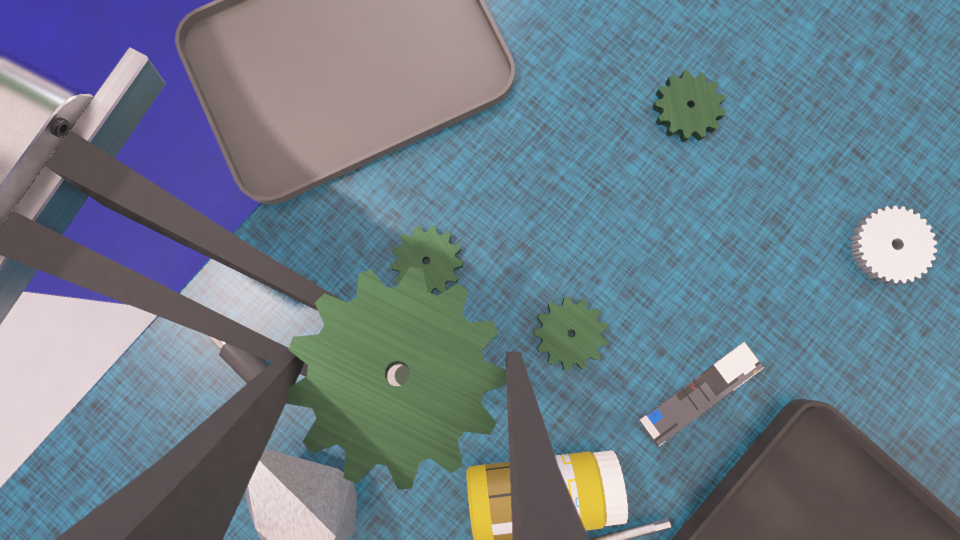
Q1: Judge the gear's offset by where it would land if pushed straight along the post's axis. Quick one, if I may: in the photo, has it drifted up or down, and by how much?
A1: Down, 0.8 mm

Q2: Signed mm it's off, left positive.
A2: 0.9 mm

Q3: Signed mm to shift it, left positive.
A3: -0.9 mm
